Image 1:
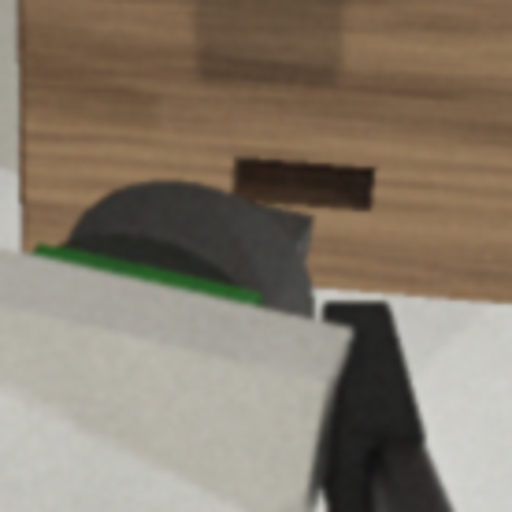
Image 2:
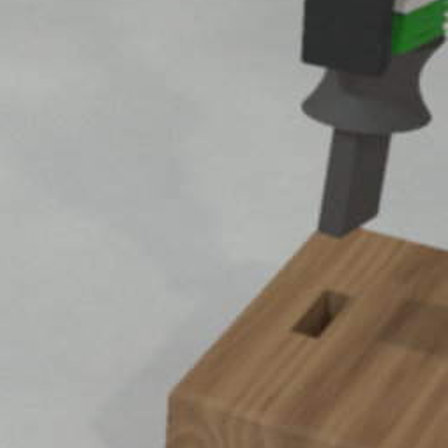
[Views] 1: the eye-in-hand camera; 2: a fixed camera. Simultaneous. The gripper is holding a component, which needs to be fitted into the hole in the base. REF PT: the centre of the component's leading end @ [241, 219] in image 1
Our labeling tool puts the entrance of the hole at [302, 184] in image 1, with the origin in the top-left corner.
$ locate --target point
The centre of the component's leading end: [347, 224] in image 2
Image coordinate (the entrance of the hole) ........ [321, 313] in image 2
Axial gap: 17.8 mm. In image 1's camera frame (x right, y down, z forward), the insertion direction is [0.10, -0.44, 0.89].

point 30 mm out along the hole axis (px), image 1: [290, 270]
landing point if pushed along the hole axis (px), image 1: [253, 172]
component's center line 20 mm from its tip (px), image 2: [363, 129]
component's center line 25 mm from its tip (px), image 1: [181, 298]
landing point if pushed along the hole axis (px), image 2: [339, 300]

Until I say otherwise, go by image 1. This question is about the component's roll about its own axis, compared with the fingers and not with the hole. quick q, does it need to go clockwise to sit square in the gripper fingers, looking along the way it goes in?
no

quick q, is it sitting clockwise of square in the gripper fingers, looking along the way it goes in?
yes
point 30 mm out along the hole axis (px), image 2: [335, 183]

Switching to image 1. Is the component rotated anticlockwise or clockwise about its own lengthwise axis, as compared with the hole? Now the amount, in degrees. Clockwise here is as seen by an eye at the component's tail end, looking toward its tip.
5° clockwise
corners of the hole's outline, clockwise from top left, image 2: [325, 289], [353, 296], [317, 339], [289, 331]

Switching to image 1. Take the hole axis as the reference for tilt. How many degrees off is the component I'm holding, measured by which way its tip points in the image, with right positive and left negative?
9°

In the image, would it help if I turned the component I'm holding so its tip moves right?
No
